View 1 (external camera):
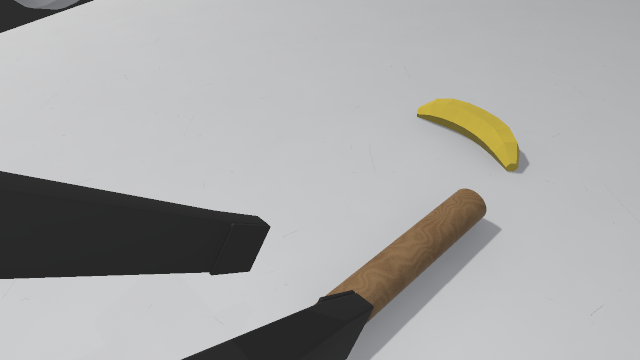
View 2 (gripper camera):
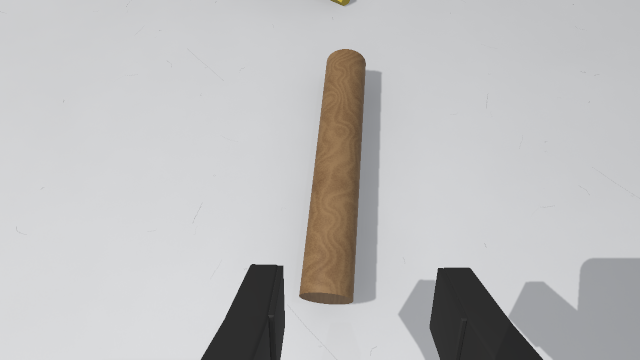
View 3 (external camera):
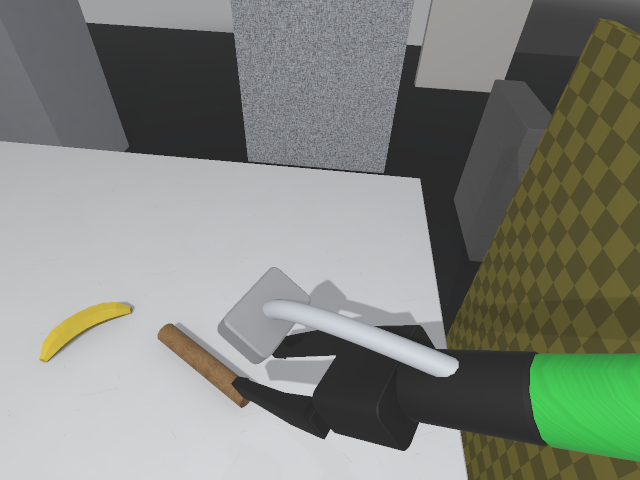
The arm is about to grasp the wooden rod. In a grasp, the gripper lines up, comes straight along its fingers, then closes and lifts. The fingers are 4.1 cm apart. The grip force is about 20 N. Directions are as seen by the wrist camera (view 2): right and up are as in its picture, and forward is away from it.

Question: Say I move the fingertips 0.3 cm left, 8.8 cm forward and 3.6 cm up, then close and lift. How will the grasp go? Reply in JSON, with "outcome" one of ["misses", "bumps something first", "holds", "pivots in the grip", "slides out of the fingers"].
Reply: {"outcome": "holds"}
